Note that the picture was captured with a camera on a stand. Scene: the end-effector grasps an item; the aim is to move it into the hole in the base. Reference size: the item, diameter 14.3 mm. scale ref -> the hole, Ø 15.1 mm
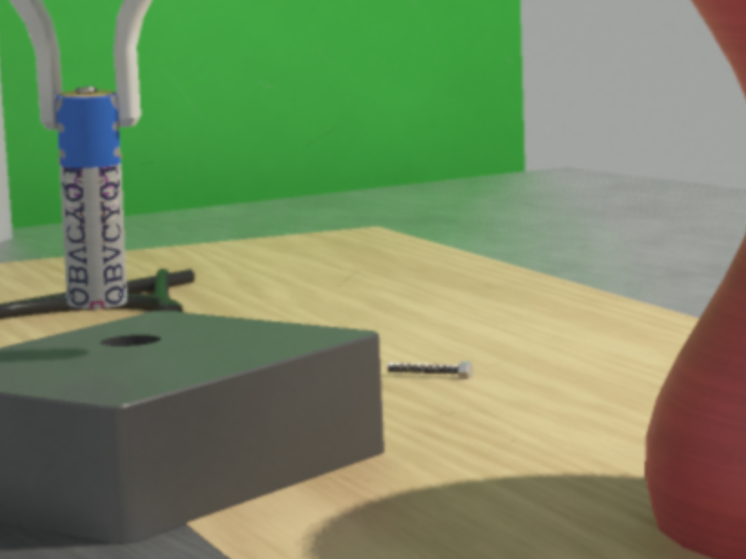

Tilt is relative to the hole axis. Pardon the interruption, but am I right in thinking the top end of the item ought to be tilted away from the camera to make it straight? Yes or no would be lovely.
Yes
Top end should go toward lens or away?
away
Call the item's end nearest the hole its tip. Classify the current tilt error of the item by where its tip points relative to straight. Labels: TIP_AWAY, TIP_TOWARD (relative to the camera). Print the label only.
TIP_AWAY
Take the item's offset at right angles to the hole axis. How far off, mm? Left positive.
7 mm
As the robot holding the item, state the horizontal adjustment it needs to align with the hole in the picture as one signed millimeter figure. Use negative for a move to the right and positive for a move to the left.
-7 mm
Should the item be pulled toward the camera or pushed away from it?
pushed
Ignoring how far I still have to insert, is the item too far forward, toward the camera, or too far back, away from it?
It's too far forward.
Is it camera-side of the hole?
Yes.
